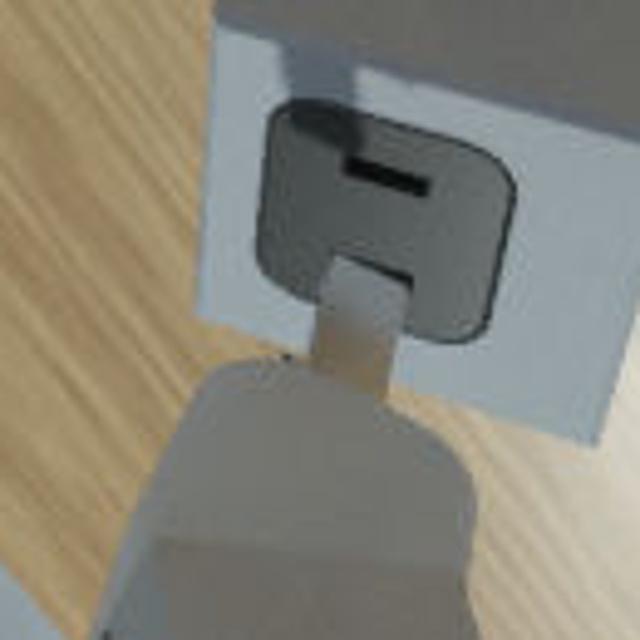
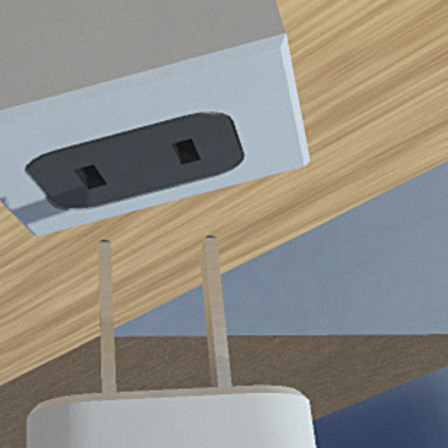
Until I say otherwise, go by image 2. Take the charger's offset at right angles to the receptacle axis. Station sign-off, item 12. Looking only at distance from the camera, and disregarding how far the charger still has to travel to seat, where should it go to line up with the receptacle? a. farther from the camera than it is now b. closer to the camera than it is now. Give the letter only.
b
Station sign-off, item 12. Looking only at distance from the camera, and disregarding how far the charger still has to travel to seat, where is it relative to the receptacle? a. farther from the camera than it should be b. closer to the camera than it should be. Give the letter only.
a
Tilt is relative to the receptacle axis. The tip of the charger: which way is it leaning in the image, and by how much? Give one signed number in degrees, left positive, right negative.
-7°
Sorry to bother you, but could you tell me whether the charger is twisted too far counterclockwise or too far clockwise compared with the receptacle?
Clockwise
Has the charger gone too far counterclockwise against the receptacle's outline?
No
